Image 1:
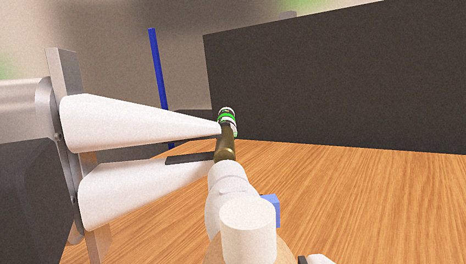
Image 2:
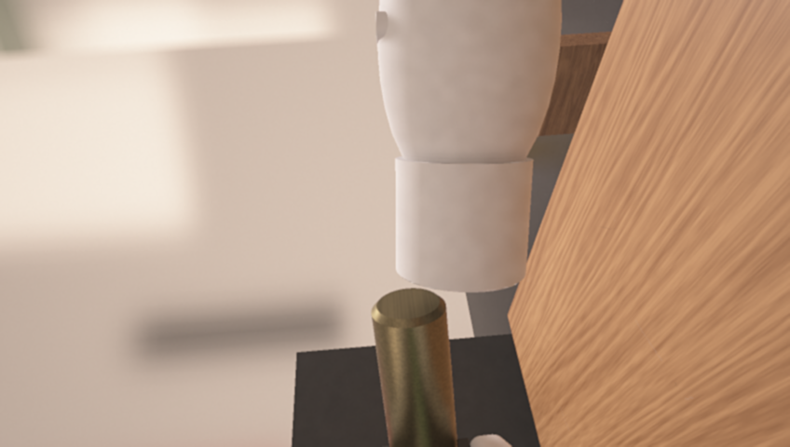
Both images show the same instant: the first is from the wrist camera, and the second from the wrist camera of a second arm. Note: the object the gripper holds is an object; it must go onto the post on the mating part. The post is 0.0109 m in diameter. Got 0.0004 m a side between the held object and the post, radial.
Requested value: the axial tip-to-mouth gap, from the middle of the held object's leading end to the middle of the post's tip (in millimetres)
4.1
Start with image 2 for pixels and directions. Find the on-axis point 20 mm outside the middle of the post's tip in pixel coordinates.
(392, 165)
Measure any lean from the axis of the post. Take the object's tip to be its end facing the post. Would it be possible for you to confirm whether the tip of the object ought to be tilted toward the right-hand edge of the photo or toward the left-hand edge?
It ought to be tilted toward the right-hand edge.
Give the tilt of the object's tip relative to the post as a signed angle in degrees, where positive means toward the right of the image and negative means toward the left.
-6°
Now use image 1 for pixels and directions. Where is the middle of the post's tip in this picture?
(224, 159)
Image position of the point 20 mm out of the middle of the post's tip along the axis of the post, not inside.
(224, 173)
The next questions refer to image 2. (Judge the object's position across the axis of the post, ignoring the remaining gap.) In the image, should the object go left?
Yes
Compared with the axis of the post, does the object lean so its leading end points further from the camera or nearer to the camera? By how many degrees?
6 degrees nearer
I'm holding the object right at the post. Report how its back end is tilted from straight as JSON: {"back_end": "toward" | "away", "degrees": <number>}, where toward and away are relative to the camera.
{"back_end": "away", "degrees": 6}
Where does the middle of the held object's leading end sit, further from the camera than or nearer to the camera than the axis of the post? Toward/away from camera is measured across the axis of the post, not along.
further
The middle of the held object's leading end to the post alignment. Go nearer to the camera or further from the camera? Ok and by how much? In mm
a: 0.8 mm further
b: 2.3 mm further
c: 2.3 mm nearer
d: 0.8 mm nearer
d
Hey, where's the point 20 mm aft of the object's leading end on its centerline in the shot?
(464, 125)
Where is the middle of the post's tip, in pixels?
(407, 302)
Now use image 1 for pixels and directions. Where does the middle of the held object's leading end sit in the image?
(226, 177)
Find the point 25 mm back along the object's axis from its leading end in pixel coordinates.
(233, 206)
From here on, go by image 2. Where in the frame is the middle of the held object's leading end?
(459, 270)
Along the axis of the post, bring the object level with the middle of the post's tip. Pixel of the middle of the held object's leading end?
(461, 295)
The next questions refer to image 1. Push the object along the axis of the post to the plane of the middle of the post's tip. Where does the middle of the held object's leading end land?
(226, 174)
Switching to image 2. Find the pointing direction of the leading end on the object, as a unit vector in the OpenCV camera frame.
[0.00, 0.98, 0.21]
